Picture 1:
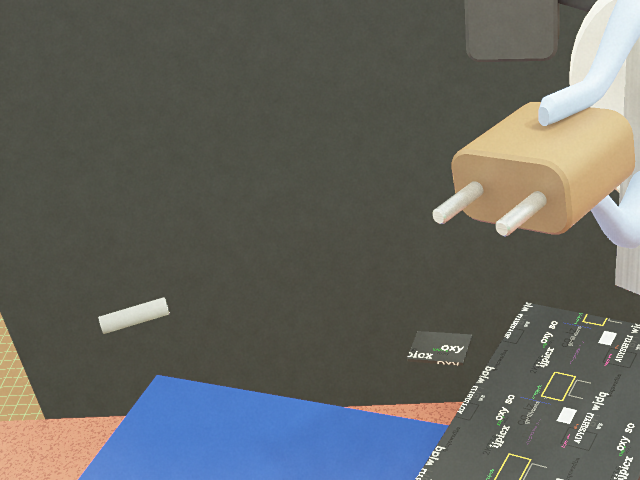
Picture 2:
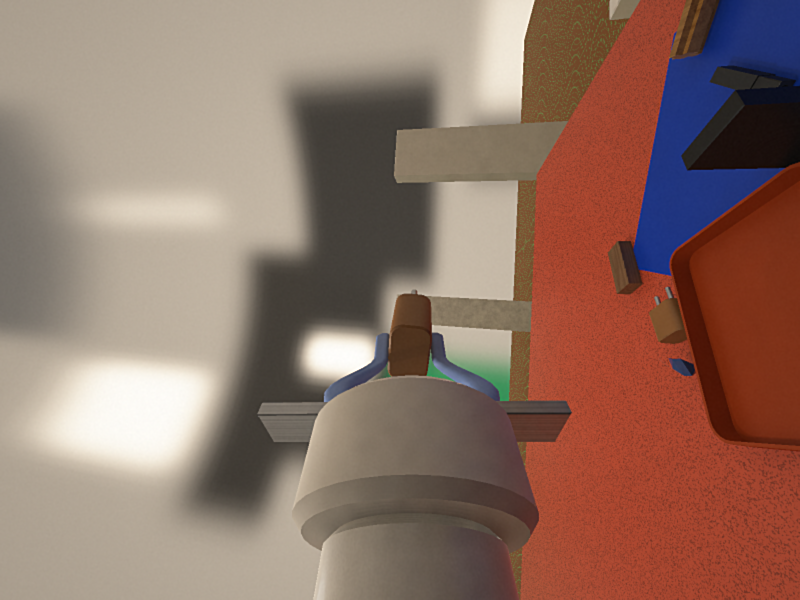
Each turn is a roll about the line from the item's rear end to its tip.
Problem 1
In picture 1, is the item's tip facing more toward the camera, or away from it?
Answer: Toward

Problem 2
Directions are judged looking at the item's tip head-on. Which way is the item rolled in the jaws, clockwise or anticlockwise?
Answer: Anticlockwise

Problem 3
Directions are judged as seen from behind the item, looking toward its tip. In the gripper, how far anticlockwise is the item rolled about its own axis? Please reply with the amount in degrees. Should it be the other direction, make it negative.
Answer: -5
